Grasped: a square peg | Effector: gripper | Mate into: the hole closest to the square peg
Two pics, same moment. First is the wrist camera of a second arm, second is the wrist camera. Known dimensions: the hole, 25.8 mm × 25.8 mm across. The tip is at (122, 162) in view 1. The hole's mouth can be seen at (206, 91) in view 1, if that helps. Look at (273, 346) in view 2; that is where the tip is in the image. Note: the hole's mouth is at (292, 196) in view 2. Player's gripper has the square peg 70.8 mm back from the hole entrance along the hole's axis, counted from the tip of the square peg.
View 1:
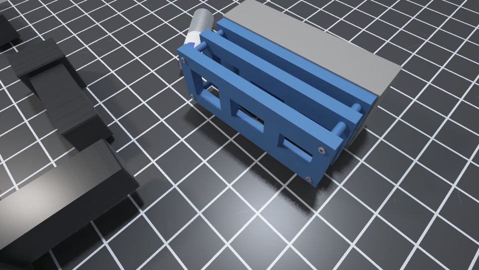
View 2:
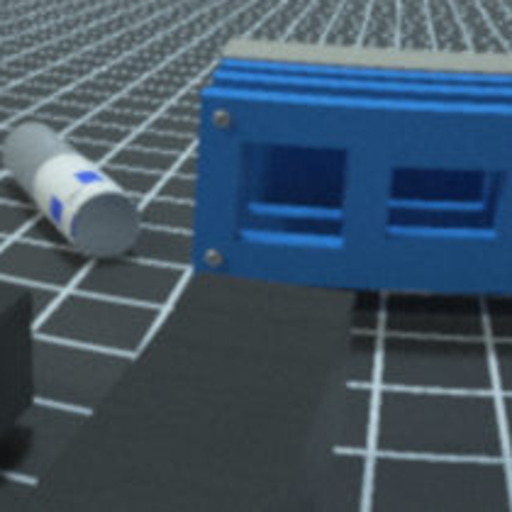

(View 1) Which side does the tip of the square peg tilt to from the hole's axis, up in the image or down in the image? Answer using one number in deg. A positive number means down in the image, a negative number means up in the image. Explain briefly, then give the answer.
Tip at (122, 162)
50 mm back along its center line: (38, 218)
If it were straight, that would be at (42, 227)
The difference has a component of 10.1 px up in the image
At about 1.96 px/mm, that's 10.1 / 1.96 = 5.2 mm
Its rear end leans asin(5.2 / 50) = 6° that way, so its tip points down in the image
=> 6

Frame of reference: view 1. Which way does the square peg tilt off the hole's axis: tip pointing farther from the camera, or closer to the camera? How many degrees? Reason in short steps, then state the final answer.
Tip at (122, 162)
50 mm back along its center line: (38, 218)
If it were straight, that would be at (42, 227)
The difference has a component of 3.3 px farther from the camera
At about 0.58 px/mm, that's 3.3 / 0.58 = 5.7 mm
Its rear end leans asin(5.7 / 50) = 7° that way, so its tip points closer to the camera
=> Closer, 7 degrees

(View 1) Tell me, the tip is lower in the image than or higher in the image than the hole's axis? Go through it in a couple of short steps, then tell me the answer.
Tip at (122, 162), hole at (206, 91)
Gap along the axis ≈ 70.8 mm
Pushed straight in, it lands at (207, 93)
Its miss has a component of 2.6 px down in the image
Scale that way ≈ 1.47 px/mm
Offset = 2.6 / 1.47 = 1.8 mm
=> Lower

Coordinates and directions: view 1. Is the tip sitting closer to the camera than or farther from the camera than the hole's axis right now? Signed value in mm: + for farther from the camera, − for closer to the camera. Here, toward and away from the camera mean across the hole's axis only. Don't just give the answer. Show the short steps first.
View 1: tip at (122, 162), hole at (206, 91)
View 2: tip at (273, 346), hole at (292, 196)
Let g be the gap along the axis, d the offset away from view 1's camera, and s the offset downward in view 1
s ≈ 1.8 mm
In view 1 it looks 65.3 mm out along the axis: 0.91 g + 0.41 d = 65.3
In view 2 it looks 25.8 mm out along the axis: 0.33 g + 0.79 d + 0.52 s = 25.8
Solving: g = 70.9 mm, d = 1.8 mm
=> 1.8
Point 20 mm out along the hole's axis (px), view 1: (184, 108)
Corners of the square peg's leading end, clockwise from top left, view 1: (105, 139), (122, 158), (139, 184), (123, 167)
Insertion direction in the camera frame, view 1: [0.66, -0.64, 0.40]
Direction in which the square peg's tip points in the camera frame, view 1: [0.77, -0.56, 0.31]
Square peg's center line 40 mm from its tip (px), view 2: (204, 486)
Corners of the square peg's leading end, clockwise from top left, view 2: (207, 274), (350, 294), (338, 412), (203, 390)
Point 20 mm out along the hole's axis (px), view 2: (288, 226)
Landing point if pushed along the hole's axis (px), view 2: (293, 206)

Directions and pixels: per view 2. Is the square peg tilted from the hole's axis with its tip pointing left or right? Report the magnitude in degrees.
Right, 9 degrees

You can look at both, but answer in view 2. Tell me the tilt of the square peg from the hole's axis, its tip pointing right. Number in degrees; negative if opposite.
9
